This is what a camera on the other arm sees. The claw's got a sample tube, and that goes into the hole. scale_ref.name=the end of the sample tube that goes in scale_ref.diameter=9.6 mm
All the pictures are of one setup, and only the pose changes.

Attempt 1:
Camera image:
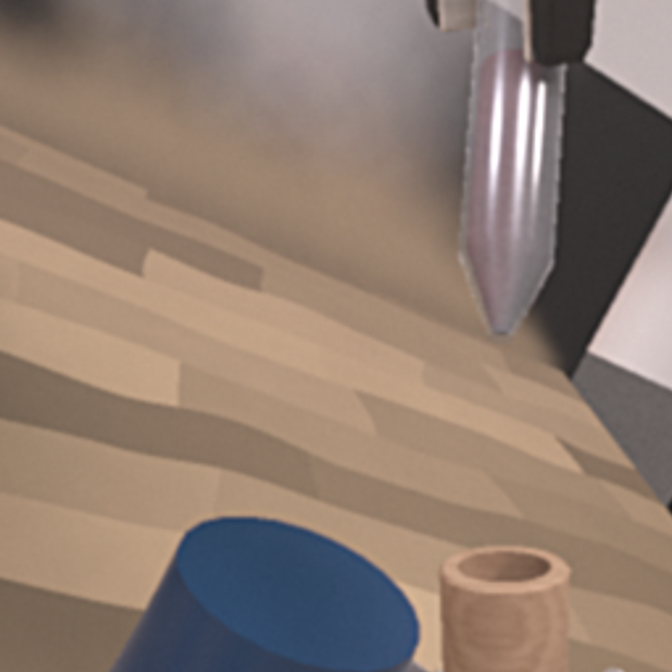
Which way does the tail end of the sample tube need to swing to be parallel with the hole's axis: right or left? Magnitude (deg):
Left, 4°
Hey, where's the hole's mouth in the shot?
[504, 566]
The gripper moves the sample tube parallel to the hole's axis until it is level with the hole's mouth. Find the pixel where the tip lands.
[501, 565]

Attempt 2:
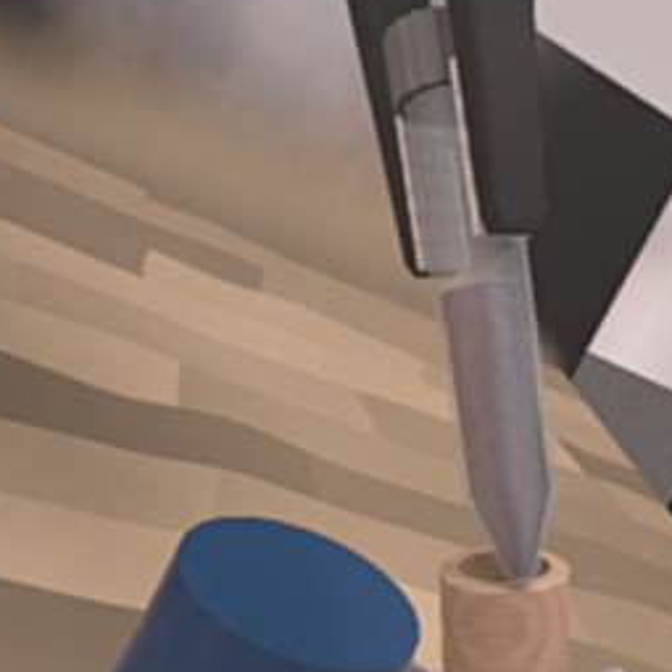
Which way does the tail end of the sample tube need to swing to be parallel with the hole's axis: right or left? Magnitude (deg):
Right, 8°
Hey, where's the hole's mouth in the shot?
[504, 566]
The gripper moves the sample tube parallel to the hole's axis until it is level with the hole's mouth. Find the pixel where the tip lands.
[523, 588]

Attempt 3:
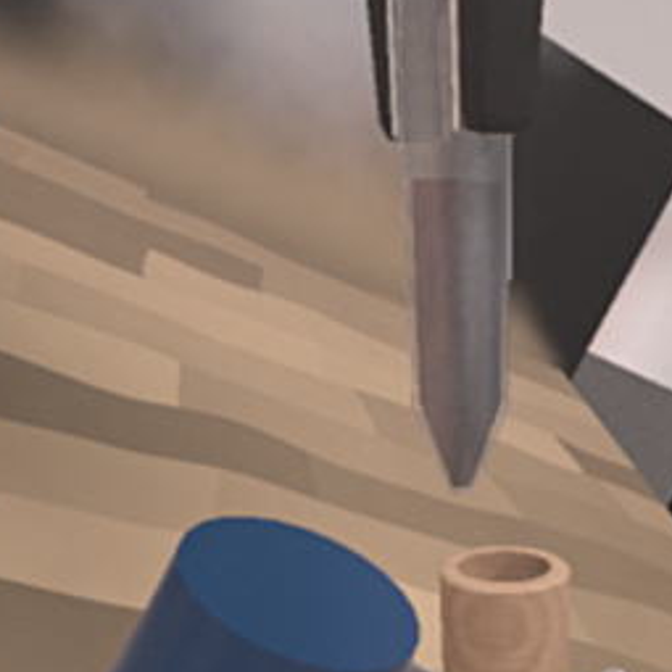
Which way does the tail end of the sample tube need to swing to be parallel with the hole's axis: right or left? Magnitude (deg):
0°
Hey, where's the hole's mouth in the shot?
[504, 566]
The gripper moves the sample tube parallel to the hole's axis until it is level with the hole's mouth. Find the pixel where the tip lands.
[463, 575]

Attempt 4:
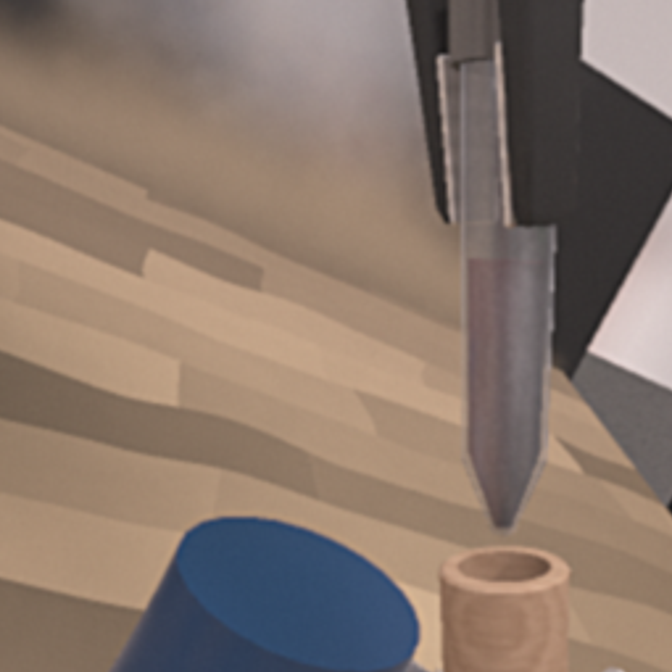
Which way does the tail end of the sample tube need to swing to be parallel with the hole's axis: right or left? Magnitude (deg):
Left, 1°
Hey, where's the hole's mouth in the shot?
[504, 566]
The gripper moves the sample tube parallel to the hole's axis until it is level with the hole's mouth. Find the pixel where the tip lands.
[502, 548]

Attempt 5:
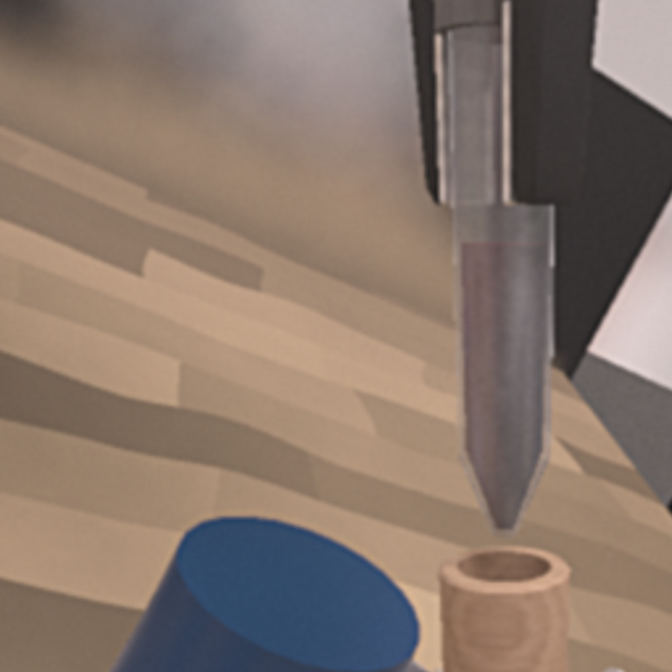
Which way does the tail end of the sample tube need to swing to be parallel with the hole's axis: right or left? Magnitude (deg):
0°
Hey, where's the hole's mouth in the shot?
[504, 566]
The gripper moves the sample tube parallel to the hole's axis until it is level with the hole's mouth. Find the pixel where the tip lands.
[504, 566]

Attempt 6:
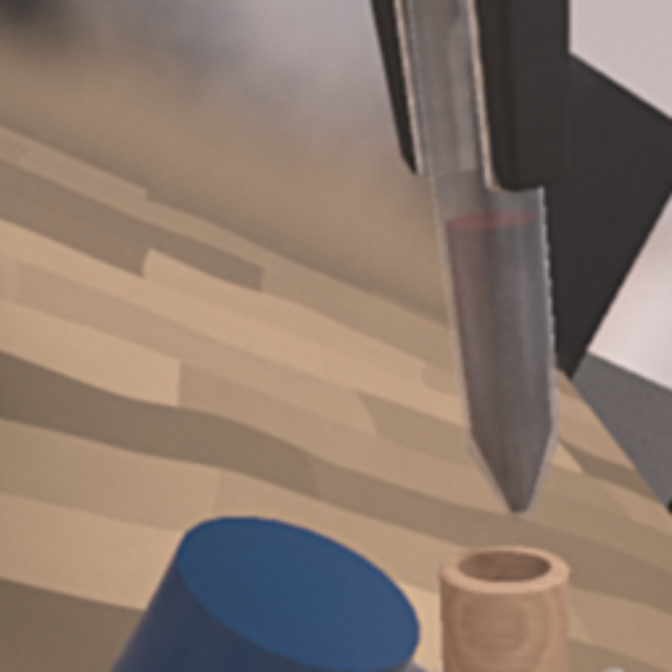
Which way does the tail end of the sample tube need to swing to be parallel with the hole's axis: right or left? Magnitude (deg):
Right, 5°
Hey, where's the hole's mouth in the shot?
[504, 566]
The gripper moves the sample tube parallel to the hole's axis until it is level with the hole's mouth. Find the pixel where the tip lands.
[520, 571]

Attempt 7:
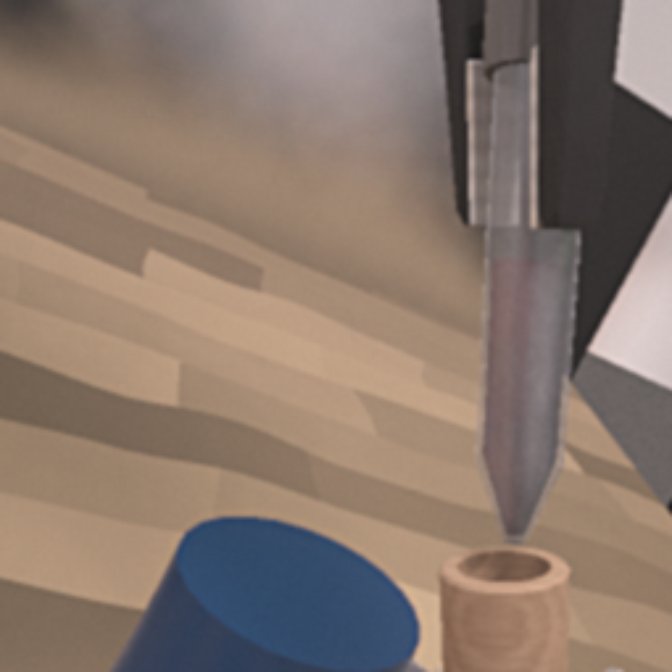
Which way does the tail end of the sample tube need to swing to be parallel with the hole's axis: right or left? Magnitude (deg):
Left, 3°
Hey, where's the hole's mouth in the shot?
[504, 566]
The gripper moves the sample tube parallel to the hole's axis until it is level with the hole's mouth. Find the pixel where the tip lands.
[514, 558]

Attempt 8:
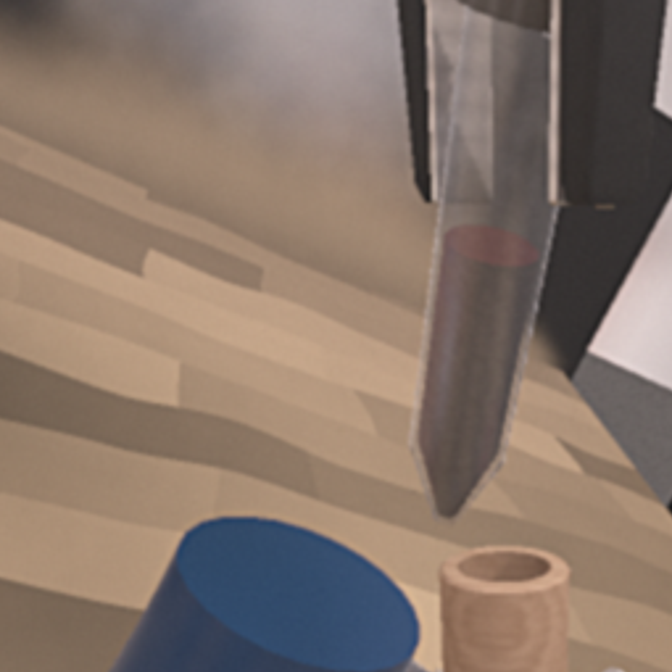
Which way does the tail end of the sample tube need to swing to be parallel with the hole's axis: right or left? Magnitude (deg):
Left, 10°
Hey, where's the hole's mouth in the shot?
[504, 566]
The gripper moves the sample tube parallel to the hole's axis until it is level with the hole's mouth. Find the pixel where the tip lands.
[447, 572]
